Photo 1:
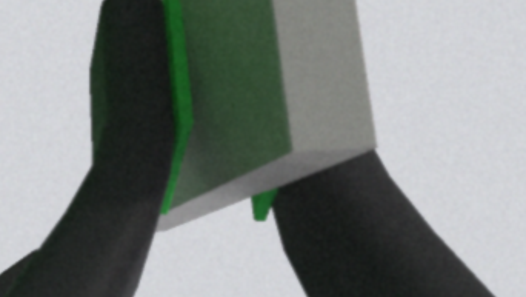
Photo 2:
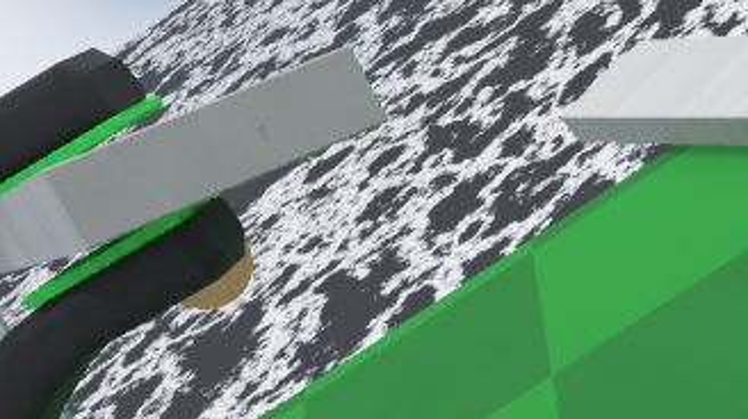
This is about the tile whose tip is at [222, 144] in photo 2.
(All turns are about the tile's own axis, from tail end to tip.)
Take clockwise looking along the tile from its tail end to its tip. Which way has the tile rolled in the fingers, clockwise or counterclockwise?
counterclockwise

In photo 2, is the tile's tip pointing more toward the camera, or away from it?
toward

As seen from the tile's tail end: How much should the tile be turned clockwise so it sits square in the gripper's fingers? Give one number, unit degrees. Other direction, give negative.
7.8
